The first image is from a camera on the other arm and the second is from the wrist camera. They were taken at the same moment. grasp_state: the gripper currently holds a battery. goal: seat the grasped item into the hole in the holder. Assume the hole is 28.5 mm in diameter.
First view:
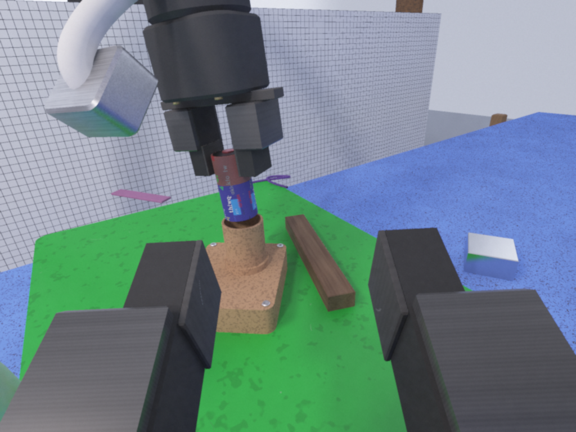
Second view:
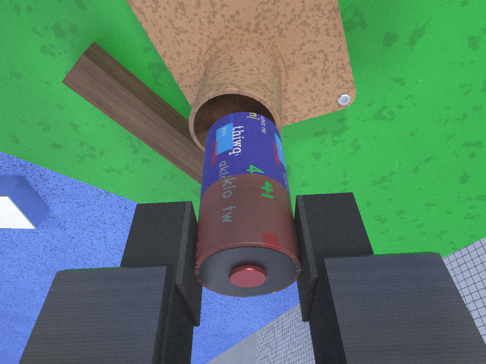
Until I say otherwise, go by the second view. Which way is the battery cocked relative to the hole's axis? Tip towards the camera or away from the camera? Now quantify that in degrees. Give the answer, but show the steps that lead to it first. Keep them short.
Tip at (243, 143)
50 mm back along its center line: (247, 274)
If it were straight, that would be at (227, 274)
The difference has a component of 2.2 px towards the camera
At about 2.03 px/mm, that's 2.2 / 2.03 = 1.1 mm
Its back end leans asin(1.1 / 50) = 1° that way, so its tip points away from the camera
Final answer: 1 degree away

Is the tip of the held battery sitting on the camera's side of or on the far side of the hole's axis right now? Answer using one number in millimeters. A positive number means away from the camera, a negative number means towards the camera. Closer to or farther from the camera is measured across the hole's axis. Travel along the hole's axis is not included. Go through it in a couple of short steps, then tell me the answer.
The second view: tip at (243, 143), hole at (234, 130)
The first view: tip at (241, 214), hole at (242, 219)
Let g be the gap along the axis, d the offset away from the second view's camera, and s the offset to the right in the second view
s ≈ 3.6 mm
In the second view it looks 3.8 mm out along the axis: 0.61 g + 0.79 d - 0.02 s = 3.8
In the first view it looks 4.0 mm out along the axis: 0.9 g + 0.31 d + 0.31 s = 4.0
Solving: g = 2.1 mm, d = 3.3 mm
Final answer: 3.3
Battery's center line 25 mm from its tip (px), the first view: (235, 184)
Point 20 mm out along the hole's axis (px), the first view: (239, 196)
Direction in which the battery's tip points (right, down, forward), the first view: [0.13, 0.90, 0.41]
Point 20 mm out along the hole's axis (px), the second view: (228, 170)
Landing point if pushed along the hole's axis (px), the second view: (243, 139)
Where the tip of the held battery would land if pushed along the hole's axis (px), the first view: (241, 217)

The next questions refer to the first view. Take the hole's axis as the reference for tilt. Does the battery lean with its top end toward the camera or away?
away

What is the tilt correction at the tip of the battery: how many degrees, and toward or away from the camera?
3° away from the camera
